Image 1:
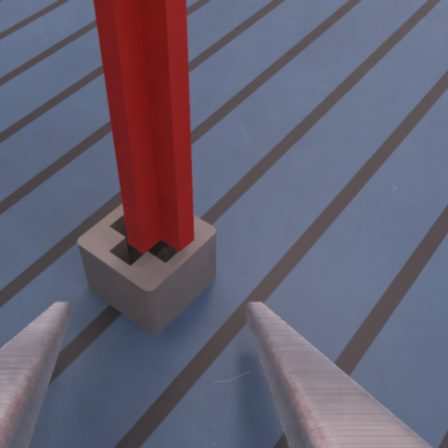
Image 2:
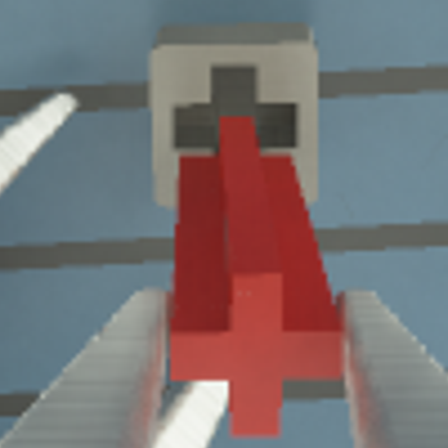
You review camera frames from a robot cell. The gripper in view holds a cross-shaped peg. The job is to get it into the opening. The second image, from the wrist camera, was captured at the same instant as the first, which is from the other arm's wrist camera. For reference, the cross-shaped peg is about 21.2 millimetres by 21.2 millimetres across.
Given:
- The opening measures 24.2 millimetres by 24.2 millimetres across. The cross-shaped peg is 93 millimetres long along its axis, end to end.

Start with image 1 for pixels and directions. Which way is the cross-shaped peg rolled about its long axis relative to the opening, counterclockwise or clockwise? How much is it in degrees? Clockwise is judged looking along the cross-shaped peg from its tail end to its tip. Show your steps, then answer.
Across its tip, its midline runs from (135, 248) to (184, 210)
Matched to the opening, that would run from (136, 249) to (184, 210)
So it's rolled about 2° clockwise
So: clockwise, 2°
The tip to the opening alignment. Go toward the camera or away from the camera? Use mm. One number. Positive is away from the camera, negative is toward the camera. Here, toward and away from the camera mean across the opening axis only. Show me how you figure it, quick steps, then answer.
Image 1: tip at (160, 229), opening at (146, 235)
Image 2: tip at (235, 170), opening at (235, 126)
Let g be the gap along the axis, d the offset away from image 1's camera, and s the offset to the right in image 1
s ≈ 4.5 mm
In image 1 it looks 1.4 mm out along the axis: 0.68 g + 0.74 d - 0.01 s = 1.4
In image 2 it looks 8.3 mm out along the axis: 0.25 g - 0.74 d + 0.63 s = 8.3
Solving: g = 7.4 mm, d = -4.9 mm
So: +4.9
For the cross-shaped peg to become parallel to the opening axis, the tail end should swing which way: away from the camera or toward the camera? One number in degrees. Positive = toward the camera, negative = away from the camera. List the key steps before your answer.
If it were straight, the cross-shaped peg would be seen about 43° from end-on
It's seen about 46° from end-on
Its tail end leans 46 - 43 = 3° away from the camera, so its tip points toward the camera
So: +3
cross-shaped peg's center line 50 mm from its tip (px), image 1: (147, 81)
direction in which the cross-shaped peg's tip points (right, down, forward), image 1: [0.06, 0.71, 0.70]
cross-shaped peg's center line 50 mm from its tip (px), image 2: (244, 250)
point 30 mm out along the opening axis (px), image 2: (234, 169)
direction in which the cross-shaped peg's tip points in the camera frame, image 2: [-0.04, -0.22, 0.98]
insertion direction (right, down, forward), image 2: [-0.01, -0.25, 0.97]
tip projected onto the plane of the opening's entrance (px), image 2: (235, 159)
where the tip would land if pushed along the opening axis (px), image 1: (162, 245)
